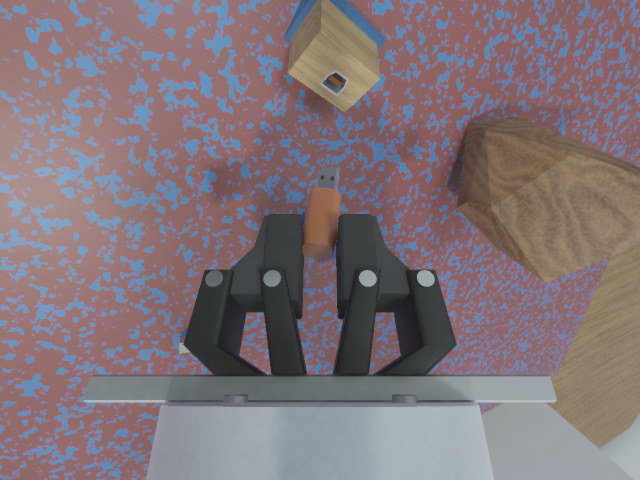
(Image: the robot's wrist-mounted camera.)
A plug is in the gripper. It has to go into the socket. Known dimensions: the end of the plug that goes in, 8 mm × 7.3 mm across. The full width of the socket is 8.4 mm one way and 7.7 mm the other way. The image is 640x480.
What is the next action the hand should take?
Tilt the plug's back end 5° to the right and 5° away from the viewer, pivoting on its leading end. Turn it 38° clockwise, as seen from its back end. Move the plug 2.4 mm to the right and 3.6 mm toward the viewer. Then guide it straight in.
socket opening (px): [335, 82]
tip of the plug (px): [328, 173]
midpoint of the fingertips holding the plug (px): [320, 231]
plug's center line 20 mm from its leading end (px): [322, 216]
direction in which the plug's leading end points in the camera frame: [0.12, -0.84, 0.53]
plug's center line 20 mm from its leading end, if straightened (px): [328, 219]
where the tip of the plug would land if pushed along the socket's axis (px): [329, 89]
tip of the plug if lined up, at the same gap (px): [335, 167]
